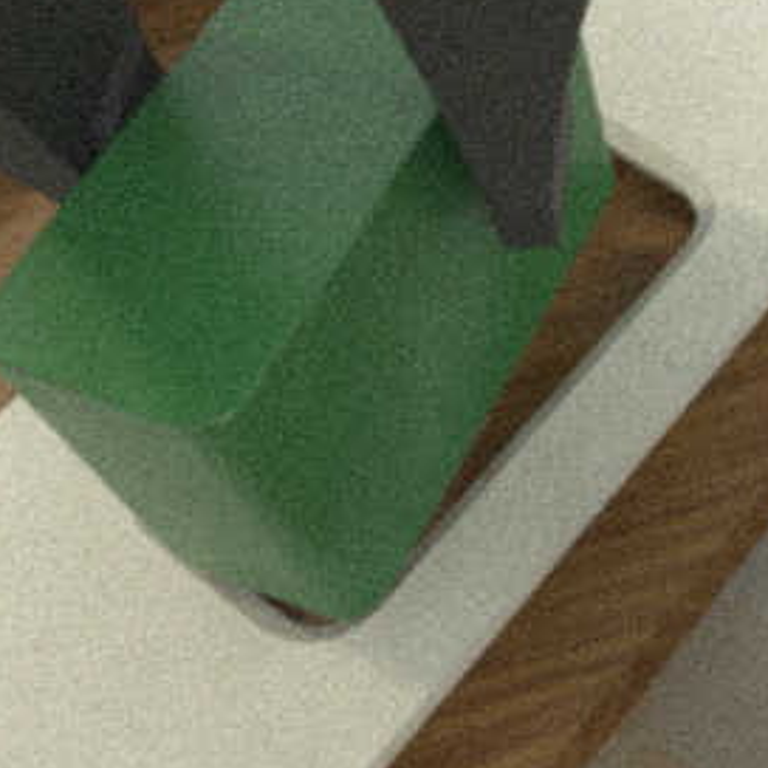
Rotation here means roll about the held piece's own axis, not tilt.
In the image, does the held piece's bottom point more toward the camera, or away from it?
away
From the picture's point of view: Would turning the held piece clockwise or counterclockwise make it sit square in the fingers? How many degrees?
19.6° counterclockwise
